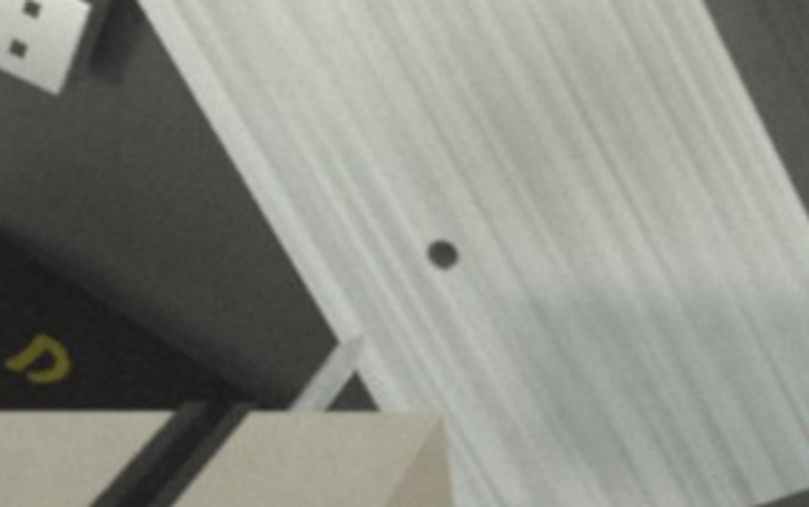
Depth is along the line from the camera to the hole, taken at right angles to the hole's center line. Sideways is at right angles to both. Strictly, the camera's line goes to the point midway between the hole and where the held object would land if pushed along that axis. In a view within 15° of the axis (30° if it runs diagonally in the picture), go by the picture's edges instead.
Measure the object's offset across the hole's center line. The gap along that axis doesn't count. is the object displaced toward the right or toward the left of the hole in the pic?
toward the left
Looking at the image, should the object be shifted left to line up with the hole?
No
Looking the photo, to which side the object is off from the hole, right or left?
Left
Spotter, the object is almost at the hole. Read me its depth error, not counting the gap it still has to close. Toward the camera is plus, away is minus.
-2.2 mm
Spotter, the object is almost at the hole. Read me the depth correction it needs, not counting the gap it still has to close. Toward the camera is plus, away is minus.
+2.2 mm
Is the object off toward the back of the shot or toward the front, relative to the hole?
Toward the back
